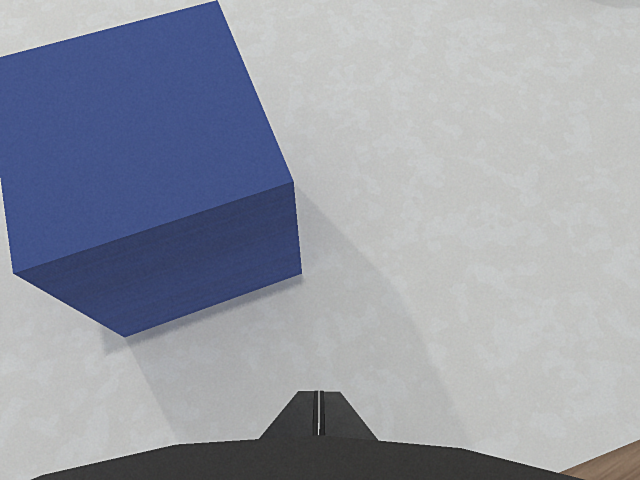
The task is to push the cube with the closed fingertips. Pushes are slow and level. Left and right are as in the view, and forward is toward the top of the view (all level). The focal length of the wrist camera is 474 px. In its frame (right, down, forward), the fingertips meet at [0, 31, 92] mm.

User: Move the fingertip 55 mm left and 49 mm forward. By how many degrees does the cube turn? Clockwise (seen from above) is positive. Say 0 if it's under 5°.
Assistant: 26

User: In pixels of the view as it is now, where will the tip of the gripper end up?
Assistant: [86, 182]
